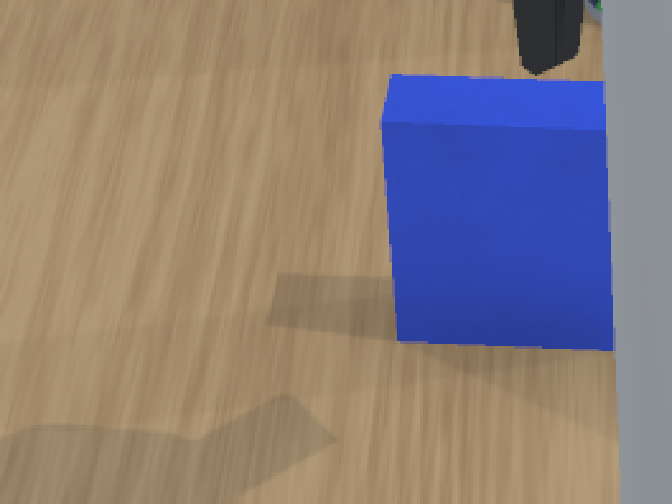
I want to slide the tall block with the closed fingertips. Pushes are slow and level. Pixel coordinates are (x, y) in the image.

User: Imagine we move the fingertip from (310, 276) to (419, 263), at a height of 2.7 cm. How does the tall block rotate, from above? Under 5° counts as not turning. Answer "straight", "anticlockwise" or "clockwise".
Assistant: straight
